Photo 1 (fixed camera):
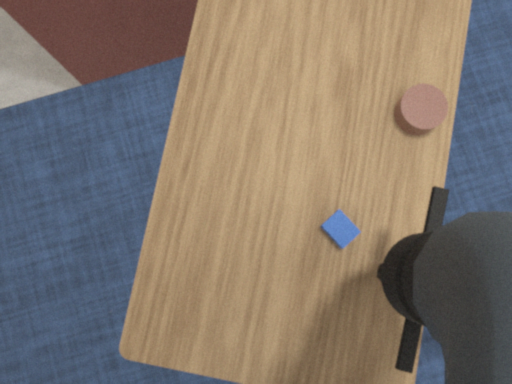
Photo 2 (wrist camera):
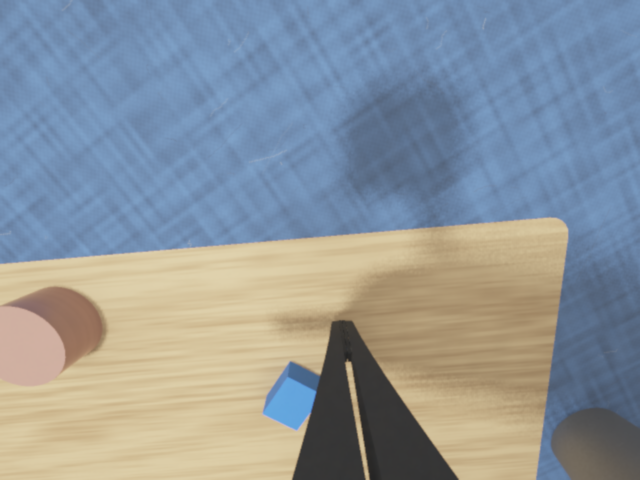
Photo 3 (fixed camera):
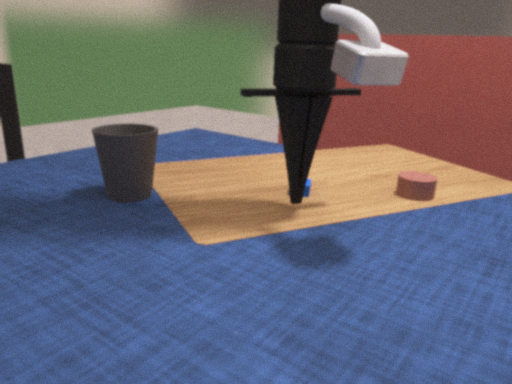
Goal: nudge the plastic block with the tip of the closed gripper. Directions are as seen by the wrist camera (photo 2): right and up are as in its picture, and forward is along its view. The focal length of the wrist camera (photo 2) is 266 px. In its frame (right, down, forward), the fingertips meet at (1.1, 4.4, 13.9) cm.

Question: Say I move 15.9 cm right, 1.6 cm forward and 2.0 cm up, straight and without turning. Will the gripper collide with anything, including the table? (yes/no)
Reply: yes

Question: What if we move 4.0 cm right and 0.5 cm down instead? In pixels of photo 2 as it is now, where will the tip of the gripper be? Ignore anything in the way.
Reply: (417, 334)
